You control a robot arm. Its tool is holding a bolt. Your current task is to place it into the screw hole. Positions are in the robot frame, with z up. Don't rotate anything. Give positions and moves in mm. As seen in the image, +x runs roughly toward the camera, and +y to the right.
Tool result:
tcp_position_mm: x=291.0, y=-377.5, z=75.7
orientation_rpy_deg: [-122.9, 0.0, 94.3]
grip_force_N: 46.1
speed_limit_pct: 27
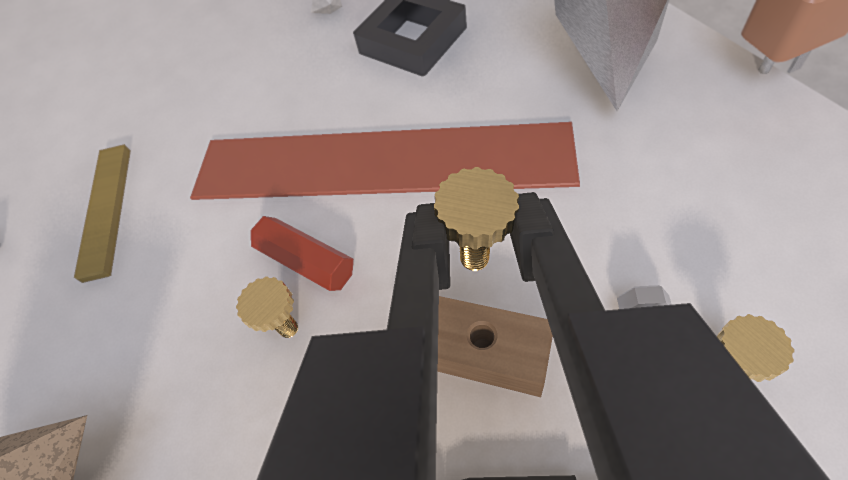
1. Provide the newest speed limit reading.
27%

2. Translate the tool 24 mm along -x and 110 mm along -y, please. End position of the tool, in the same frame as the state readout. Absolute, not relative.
x=267.0, y=-487.5, z=75.7

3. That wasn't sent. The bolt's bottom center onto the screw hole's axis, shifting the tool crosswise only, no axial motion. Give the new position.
x=295.8, y=-377.1, z=75.7
